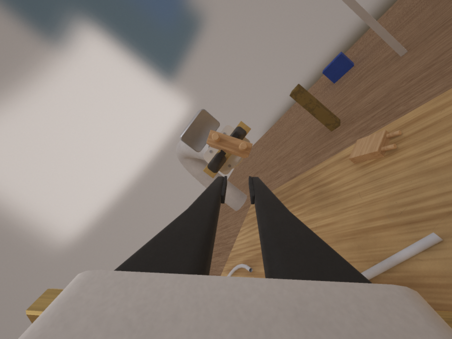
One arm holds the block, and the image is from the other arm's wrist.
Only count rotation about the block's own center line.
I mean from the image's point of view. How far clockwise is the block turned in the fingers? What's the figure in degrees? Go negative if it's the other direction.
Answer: -19
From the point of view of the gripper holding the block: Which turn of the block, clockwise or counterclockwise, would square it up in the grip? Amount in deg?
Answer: counterclockwise, 19 degrees
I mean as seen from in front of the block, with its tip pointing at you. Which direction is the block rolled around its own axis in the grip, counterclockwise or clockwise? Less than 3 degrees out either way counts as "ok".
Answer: counterclockwise
